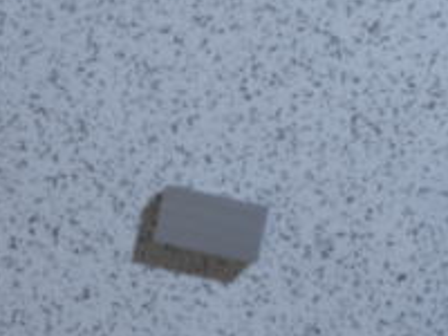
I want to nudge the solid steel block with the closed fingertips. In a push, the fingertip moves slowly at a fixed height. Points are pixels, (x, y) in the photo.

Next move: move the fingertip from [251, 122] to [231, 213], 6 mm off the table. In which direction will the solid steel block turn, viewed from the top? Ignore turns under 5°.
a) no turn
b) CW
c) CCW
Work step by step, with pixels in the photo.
In the photo, it goes mostly down.
The center of mass is at [211, 222].
The push's line passes right of the center of mass.
Pushing down, right of the center of mass, turns it clockwise.
Answer: b
